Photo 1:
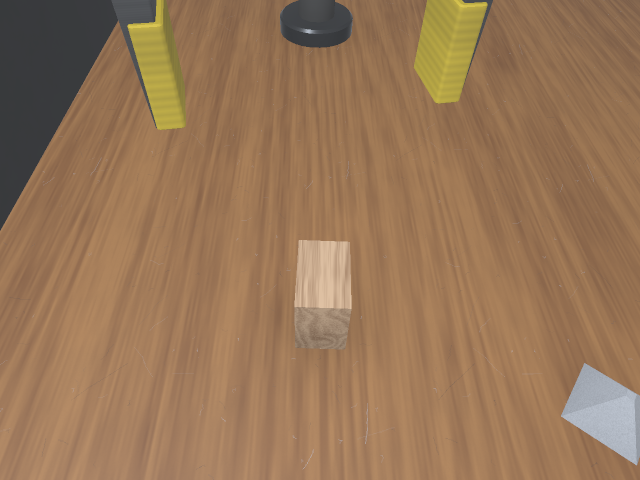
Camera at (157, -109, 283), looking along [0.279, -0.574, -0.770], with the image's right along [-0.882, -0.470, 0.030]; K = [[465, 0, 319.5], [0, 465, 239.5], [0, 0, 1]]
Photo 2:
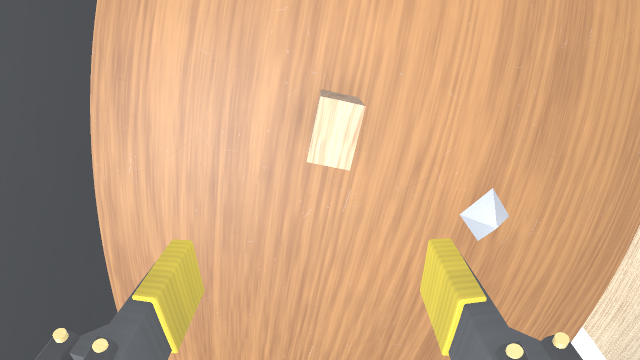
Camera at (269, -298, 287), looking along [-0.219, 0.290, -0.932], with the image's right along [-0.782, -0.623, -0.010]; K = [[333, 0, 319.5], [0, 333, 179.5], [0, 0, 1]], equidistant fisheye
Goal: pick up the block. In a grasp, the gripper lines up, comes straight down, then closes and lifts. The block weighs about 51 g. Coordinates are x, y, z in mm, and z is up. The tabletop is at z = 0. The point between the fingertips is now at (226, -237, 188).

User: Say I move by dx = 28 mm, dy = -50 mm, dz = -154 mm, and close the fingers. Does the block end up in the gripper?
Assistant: No
